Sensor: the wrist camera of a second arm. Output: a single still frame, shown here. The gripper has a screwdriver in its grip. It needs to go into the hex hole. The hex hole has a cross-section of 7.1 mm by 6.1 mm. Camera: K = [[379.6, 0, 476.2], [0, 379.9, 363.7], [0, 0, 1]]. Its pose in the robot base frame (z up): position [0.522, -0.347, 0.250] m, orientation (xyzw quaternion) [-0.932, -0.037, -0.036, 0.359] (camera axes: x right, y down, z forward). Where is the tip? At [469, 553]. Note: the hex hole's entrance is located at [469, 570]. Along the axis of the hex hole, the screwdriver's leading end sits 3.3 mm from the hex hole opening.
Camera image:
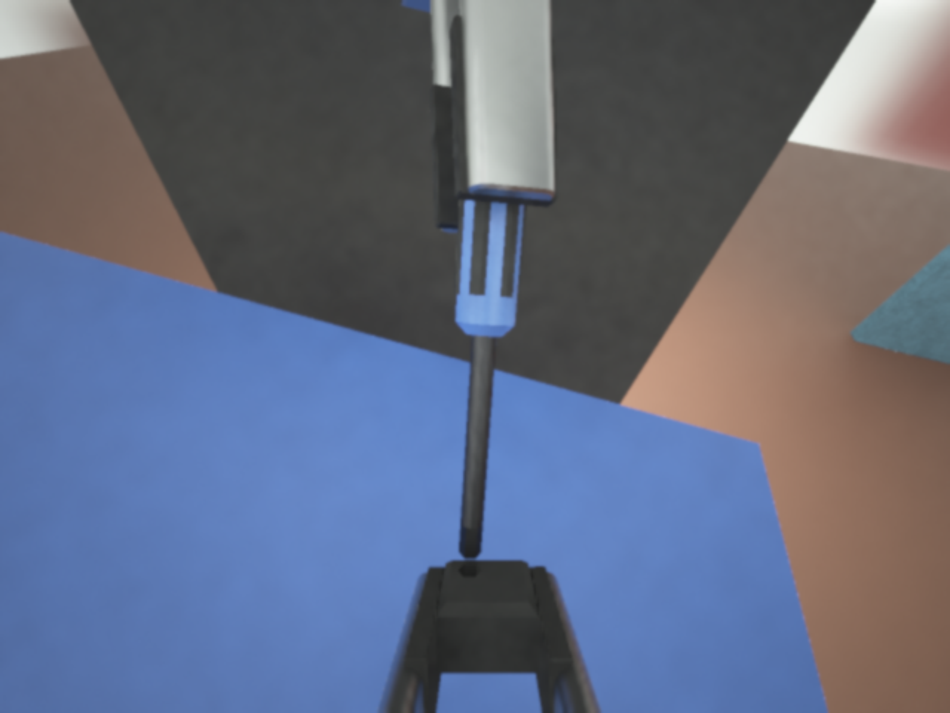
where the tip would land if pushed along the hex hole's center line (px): [469, 564]

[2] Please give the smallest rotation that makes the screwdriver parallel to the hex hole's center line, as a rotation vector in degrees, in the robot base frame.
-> [-5, -3, 3]

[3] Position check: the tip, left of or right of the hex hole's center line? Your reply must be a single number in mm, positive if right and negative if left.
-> 0.1

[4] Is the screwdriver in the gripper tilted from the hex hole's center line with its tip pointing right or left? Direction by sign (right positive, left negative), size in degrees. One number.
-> -4

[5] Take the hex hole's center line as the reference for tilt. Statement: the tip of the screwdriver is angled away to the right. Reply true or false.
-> false
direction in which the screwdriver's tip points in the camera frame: [-0.06, 0.99, 0.15]

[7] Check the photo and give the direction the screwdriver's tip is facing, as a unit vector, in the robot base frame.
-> [0.04, -0.63, -0.77]

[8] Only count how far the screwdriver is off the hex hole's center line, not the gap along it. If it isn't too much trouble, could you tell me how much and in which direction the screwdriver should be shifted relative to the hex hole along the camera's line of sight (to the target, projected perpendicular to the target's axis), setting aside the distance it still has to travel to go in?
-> 2.9 mm toward the camera

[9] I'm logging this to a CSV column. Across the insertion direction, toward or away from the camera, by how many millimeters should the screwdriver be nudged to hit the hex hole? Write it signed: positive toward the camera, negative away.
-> 2.9

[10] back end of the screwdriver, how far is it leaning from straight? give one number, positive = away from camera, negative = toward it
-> -5°
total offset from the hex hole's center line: 2.9 mm
